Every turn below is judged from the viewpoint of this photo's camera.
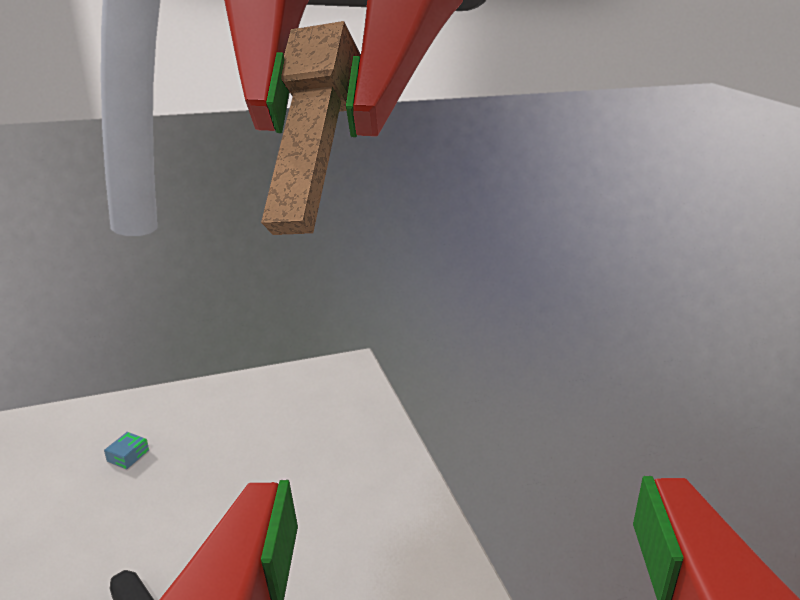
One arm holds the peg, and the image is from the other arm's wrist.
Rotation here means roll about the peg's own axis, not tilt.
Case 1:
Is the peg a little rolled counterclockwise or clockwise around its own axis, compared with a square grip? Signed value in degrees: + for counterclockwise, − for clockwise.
17

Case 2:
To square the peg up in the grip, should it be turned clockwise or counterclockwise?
clockwise
